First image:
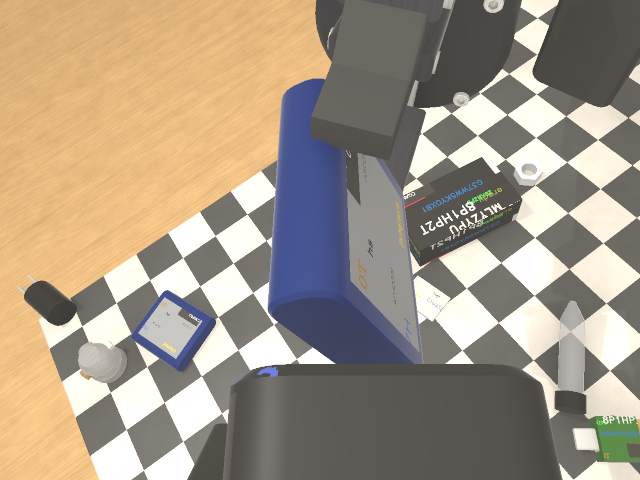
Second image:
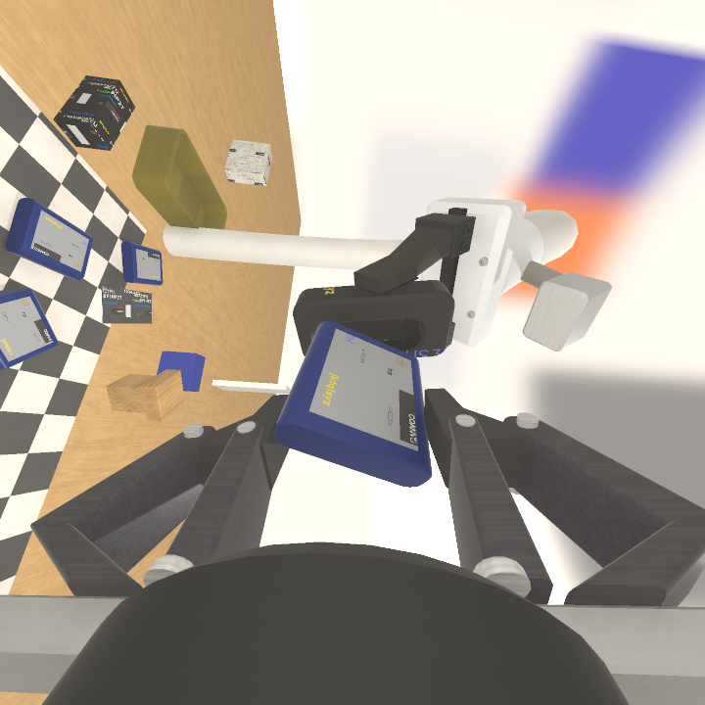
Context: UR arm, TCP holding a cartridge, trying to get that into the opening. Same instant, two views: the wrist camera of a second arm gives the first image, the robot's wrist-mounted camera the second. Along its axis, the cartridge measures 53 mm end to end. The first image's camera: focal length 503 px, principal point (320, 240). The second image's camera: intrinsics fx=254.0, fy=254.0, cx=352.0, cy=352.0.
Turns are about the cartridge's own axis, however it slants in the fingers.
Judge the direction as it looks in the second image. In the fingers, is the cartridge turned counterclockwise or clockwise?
Clockwise

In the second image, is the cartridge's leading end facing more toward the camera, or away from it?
Away

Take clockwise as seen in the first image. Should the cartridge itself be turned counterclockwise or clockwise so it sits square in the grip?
Clockwise

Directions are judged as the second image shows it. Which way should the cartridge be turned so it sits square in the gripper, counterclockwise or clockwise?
Counterclockwise

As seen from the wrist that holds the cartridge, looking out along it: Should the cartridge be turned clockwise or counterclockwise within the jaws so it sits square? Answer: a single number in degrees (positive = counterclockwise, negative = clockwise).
28
